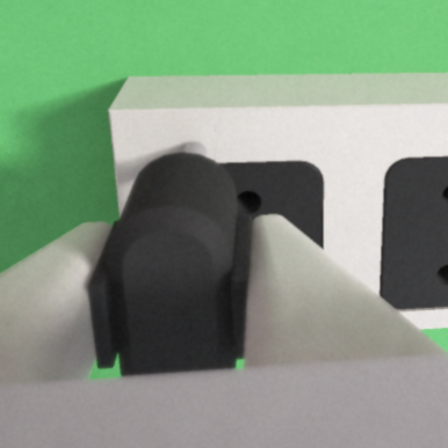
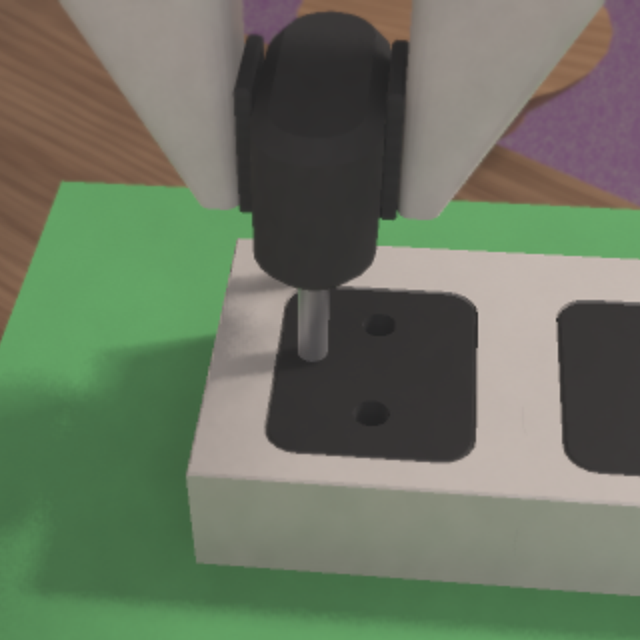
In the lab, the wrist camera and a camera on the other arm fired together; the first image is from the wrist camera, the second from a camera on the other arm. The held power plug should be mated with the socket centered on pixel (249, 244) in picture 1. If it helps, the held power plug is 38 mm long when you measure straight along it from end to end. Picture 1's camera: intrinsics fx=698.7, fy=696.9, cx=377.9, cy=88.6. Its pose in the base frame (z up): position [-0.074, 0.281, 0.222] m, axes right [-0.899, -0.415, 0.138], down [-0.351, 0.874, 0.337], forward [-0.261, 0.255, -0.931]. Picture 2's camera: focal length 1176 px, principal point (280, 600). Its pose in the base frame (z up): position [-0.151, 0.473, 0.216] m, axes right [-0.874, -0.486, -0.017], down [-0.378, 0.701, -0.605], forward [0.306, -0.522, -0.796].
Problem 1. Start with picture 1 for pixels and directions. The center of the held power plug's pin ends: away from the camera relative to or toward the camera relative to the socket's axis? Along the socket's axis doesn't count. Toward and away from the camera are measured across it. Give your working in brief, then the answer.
Picture 1: tip at (198, 196), socket at (249, 244)
Picture 2: tip at (318, 312), socket at (375, 367)
Let g be the gap along the axis, d the offset away from picture 1's camera, and s the offset to the right in picture 1
s ≈ -11.0 mm
In picture 1 it looks -8.8 mm out along the axis: 0.53 g + 0.84 d + 0.06 s = -8.8
In picture 2 it looks 7.8 mm out along the axis: 0.75 g - 0.65 d - 0.11 s = 7.8
Solving: g = 0.3 mm, d = -9.8 mm
Answer: Toward
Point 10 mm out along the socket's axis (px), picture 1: (247, 274)
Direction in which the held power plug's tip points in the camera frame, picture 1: [-0.15, -0.33, 0.93]
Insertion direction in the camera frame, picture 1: [-0.14, -0.34, 0.93]
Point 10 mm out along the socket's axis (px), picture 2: (378, 312)
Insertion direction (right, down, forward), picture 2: [0.02, 0.60, 0.80]
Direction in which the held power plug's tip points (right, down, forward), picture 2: [0.01, 0.61, 0.79]
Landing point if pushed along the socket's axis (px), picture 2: (318, 313)
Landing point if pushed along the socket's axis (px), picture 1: (198, 195)
